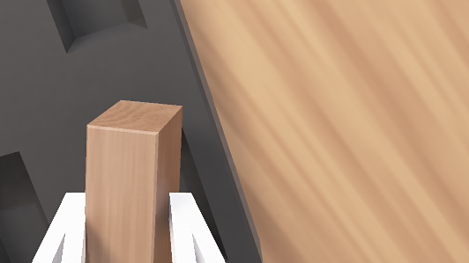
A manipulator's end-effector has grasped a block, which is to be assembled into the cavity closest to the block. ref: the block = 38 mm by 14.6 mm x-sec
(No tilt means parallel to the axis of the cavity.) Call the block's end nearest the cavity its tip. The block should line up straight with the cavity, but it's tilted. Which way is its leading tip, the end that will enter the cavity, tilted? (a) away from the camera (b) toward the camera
a

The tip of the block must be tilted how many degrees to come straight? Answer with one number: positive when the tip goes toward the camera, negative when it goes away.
+8°

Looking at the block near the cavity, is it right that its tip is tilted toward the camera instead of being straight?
No

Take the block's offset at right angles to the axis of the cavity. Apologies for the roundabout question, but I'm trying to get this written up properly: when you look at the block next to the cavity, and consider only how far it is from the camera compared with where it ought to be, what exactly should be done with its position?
Move it farther from the camera

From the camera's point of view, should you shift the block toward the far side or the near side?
The far side

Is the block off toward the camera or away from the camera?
toward the camera

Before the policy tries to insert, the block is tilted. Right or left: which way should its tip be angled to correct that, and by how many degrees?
Left, 11 degrees

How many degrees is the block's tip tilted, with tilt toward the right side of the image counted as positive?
11°

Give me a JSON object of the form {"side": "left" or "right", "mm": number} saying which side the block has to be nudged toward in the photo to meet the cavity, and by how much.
{"side": "right", "mm": 3.8}

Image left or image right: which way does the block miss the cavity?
Image left

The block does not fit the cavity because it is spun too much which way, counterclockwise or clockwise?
clockwise

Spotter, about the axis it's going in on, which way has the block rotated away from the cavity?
Clockwise

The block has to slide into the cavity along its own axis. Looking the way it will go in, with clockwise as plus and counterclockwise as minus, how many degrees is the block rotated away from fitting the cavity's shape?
+19°
